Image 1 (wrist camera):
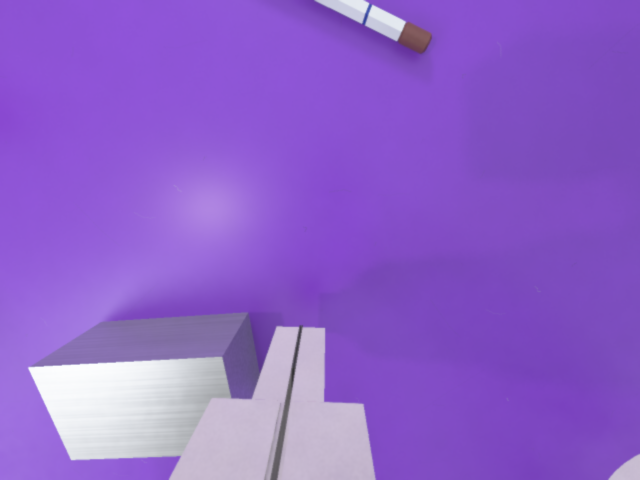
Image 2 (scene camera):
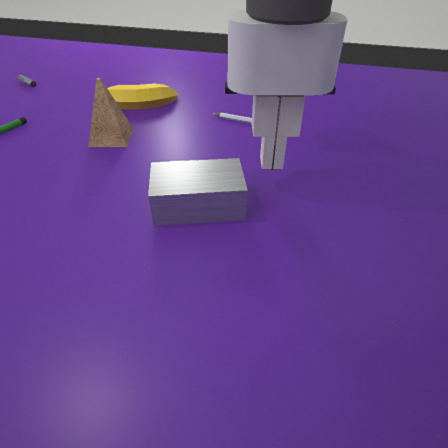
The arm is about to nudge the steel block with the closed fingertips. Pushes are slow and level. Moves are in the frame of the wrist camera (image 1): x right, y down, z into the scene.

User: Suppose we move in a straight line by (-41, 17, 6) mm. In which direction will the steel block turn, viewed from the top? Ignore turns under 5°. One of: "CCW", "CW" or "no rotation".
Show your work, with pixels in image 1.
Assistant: The push goes from (301, 347) to (215, 377).
In image 1, it goes mostly left.
The center of mass is at (165, 381). Projected to the push's height, it's at (151, 399).
The push's line passes through the center of mass.
Pushing left, through the center of mass, slides it with almost no turn.
Answer: no rotation

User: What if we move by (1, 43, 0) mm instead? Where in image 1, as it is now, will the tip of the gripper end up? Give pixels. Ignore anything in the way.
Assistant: (304, 443)

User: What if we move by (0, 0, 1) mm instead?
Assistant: (301, 346)
